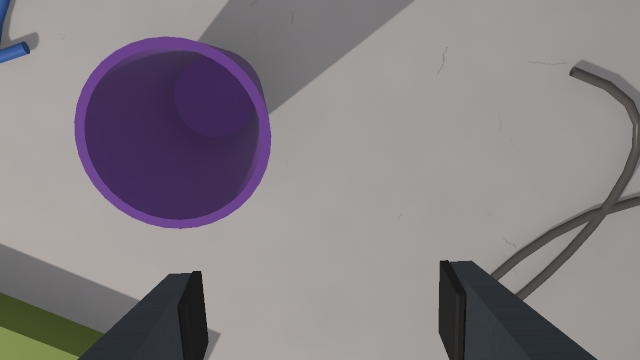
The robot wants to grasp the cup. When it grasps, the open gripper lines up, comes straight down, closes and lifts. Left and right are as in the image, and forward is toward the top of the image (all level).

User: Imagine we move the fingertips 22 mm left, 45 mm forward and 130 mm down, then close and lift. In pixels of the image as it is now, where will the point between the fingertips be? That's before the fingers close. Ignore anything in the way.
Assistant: [259, 40]

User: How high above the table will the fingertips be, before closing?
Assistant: 64 mm

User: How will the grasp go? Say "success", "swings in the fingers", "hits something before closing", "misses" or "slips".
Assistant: hits something before closing

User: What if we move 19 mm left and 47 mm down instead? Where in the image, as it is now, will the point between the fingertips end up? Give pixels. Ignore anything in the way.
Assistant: [251, 223]
